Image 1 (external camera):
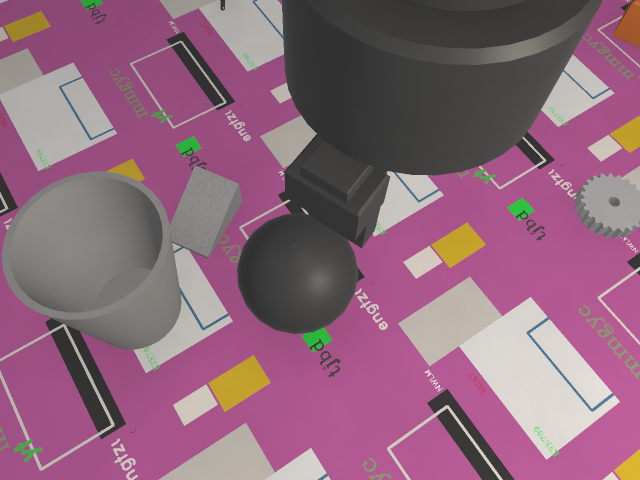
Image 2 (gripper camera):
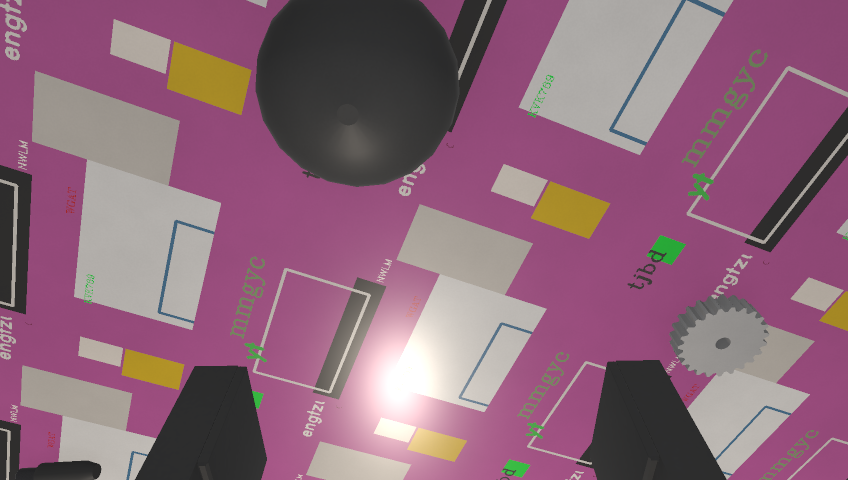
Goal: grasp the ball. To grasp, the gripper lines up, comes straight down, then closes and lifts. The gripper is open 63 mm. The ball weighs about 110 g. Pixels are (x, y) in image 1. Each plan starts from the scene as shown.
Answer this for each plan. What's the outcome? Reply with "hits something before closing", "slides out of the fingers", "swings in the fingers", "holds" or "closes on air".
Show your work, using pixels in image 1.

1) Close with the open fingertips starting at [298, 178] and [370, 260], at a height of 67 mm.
Way in: clear.
Between the pads: nothing. They close 2 mm short of it.
Answer: closes on air

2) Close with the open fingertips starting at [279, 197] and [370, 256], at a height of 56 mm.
Way in: clear.
The fingers overlap it by 11 mm from their tips.
They meet a corner or a slope.
That's too steep for friction to hold.
Answer: slides out of the fingers
